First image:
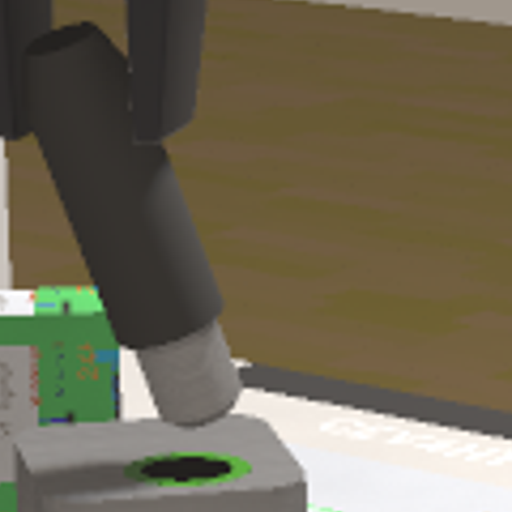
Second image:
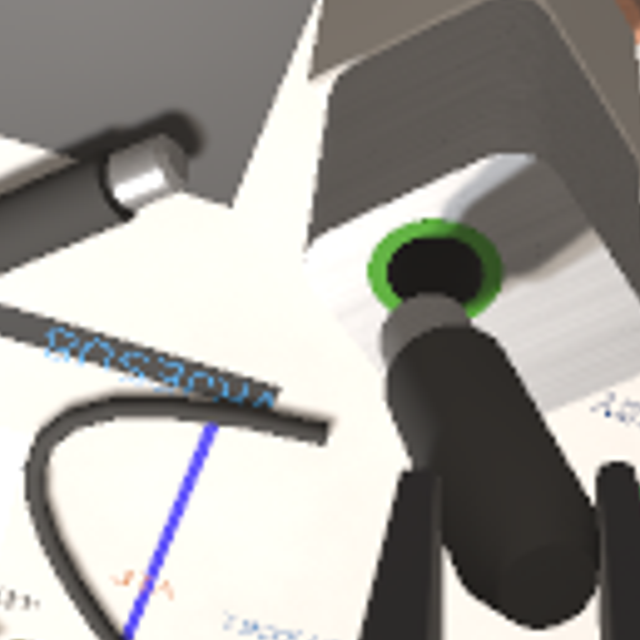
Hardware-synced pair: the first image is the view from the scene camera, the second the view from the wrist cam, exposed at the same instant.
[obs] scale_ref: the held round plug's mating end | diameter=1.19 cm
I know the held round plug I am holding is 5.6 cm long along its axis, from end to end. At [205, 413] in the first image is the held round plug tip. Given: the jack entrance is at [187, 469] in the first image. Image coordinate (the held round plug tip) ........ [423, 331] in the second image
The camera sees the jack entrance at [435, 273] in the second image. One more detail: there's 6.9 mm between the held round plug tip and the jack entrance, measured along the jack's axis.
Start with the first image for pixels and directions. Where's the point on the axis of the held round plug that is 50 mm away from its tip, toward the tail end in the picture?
[76, 79]
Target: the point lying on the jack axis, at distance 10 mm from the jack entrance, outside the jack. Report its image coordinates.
[185, 397]
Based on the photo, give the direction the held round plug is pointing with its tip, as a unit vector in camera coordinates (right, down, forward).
[0.32, 0.87, 0.39]
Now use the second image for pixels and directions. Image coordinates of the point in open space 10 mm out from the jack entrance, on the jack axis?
[433, 324]
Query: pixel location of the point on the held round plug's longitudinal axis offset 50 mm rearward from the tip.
[531, 553]
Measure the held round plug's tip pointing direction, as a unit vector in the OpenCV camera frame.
[-0.26, -0.53, 0.80]
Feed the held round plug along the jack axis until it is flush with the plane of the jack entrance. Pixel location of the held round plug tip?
[424, 296]
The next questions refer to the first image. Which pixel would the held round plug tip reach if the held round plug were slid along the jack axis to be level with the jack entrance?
[206, 462]
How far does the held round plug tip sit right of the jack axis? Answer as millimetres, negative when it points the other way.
3
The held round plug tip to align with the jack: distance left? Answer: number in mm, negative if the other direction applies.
3
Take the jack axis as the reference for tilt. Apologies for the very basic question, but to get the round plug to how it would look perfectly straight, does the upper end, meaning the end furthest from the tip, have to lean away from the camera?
Yes
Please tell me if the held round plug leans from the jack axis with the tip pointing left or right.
right
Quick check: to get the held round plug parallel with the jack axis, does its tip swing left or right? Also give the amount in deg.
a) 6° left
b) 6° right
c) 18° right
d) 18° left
d
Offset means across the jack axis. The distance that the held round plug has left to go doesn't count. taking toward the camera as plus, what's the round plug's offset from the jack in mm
-3 mm
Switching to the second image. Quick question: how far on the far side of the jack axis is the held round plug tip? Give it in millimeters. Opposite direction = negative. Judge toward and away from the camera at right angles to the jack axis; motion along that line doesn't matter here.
4
